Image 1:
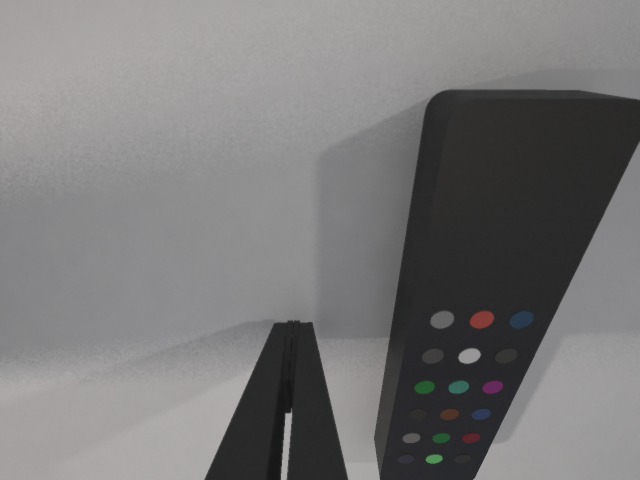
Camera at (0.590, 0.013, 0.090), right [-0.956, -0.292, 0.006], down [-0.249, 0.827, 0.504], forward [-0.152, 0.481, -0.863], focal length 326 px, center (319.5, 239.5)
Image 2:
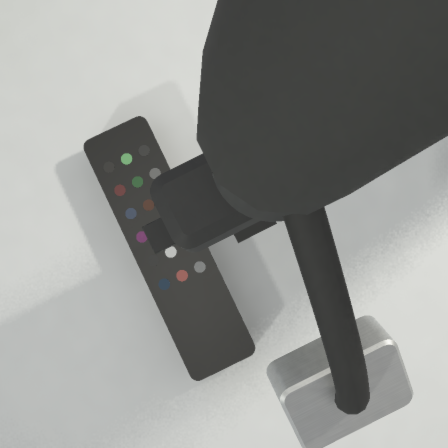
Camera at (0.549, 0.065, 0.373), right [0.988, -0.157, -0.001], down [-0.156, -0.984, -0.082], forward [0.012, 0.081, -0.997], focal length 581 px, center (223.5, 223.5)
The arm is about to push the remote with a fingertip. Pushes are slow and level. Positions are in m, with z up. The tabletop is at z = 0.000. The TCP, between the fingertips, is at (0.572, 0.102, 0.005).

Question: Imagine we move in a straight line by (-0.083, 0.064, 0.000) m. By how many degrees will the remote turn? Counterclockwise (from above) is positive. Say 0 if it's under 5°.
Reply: 16
